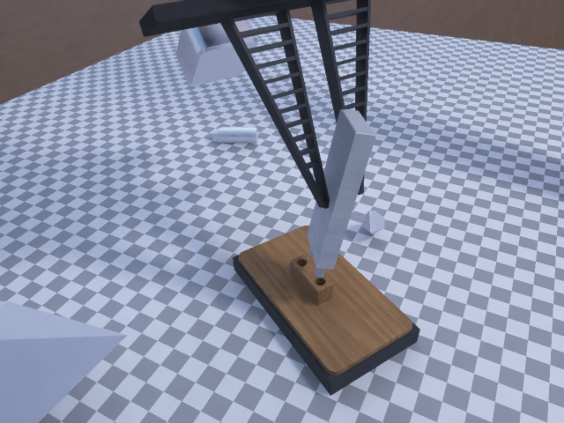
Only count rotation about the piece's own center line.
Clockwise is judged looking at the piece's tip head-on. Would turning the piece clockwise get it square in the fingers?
yes
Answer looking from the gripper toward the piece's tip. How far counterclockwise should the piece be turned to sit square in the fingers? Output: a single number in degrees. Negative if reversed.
26
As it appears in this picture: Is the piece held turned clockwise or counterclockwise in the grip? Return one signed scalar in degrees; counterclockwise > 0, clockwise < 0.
-26
